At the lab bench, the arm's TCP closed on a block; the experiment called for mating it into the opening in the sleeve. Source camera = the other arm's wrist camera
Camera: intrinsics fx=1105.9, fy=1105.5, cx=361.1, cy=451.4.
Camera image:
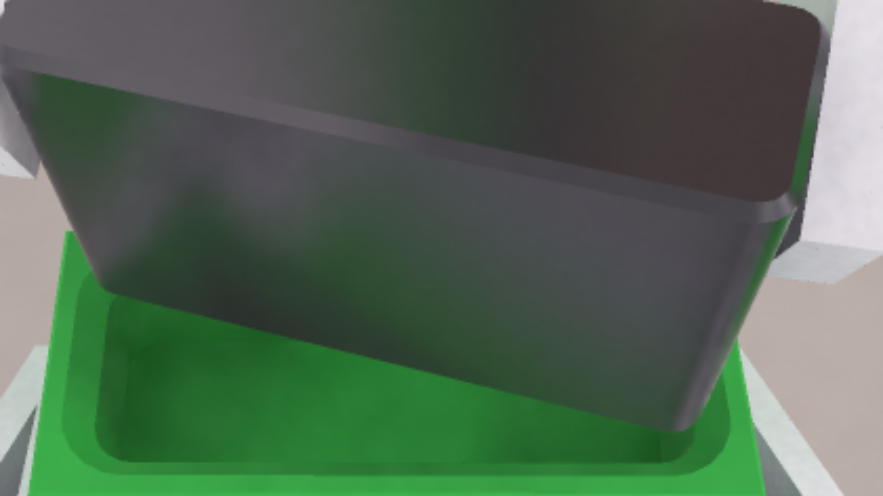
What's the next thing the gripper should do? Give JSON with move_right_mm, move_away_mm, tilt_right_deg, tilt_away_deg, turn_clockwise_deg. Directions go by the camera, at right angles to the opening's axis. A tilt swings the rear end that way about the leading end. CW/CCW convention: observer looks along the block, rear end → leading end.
{"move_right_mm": -0.3, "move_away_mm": -2.3, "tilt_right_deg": 4, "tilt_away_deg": 0, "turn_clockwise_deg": -18}
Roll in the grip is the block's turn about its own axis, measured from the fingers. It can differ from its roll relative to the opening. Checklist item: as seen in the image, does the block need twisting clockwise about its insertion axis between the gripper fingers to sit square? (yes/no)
No
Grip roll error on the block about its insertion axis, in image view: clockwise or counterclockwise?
clockwise
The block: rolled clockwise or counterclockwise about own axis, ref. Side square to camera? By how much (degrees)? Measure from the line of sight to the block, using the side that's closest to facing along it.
19° clockwise
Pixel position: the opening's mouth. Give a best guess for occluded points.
(395, 355)
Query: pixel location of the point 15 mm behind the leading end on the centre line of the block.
(400, 132)
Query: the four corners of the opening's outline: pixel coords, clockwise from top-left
(106, 266), (679, 269), (708, 451), (84, 450)
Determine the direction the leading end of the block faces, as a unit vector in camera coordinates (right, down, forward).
[0.06, 0.44, 0.89]
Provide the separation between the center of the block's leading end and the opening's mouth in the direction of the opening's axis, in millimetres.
6.6
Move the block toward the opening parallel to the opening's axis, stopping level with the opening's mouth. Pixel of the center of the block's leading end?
(401, 329)
